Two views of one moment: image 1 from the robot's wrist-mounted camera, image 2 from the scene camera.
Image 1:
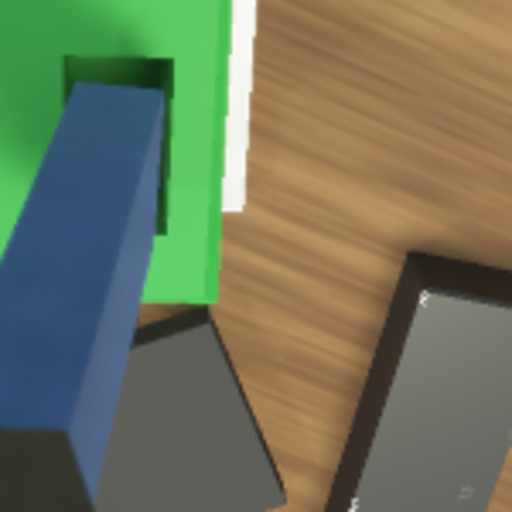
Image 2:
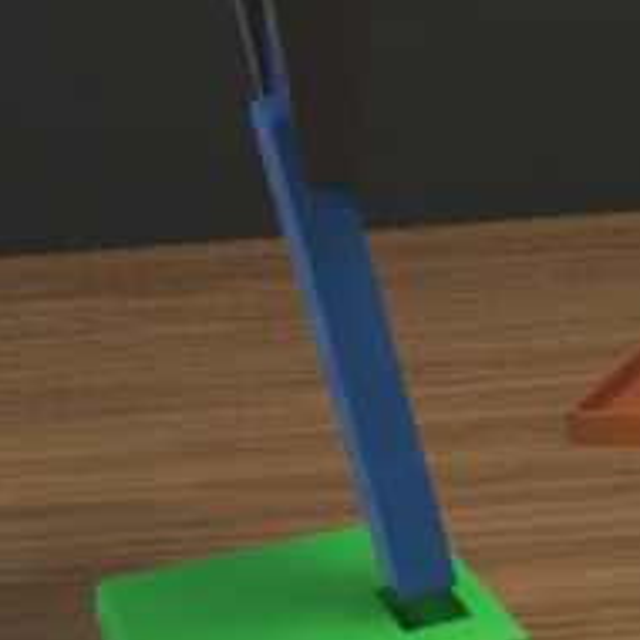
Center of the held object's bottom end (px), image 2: (419, 578)
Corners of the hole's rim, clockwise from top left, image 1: (63, 55), (174, 57), (167, 235), (60, 232)
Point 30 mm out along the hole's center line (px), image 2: (403, 452)
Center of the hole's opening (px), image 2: (422, 602)
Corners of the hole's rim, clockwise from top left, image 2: (371, 589), (439, 574), (475, 616), (404, 633)
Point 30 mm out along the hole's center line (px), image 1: (117, 261)
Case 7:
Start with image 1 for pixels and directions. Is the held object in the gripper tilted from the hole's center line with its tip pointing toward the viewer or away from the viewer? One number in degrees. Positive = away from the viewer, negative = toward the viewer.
0.0
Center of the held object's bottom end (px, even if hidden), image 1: (116, 162)
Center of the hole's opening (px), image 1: (116, 147)
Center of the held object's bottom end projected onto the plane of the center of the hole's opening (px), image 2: (422, 602)
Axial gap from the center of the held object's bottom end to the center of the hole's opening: 5 mm
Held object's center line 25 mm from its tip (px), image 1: (85, 259)
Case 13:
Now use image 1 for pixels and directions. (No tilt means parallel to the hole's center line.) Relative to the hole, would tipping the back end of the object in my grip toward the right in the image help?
Yes
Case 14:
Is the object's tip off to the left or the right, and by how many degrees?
The right, 7.7°
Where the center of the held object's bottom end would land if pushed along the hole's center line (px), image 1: (116, 146)
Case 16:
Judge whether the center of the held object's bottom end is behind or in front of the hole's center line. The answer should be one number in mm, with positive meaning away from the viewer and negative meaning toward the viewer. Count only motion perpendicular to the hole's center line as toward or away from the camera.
0
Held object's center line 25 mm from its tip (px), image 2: (385, 458)
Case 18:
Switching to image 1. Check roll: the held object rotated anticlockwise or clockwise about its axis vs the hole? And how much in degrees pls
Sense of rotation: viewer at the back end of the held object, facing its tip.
1.6 deg clockwise
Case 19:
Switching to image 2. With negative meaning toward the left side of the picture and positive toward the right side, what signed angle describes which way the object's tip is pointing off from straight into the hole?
+7.4°
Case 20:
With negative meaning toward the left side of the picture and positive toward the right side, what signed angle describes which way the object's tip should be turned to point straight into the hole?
-7.4°
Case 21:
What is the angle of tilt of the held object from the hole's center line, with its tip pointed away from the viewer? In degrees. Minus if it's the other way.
1.9
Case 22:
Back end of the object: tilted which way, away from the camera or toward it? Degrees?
Toward the camera, 1.9°
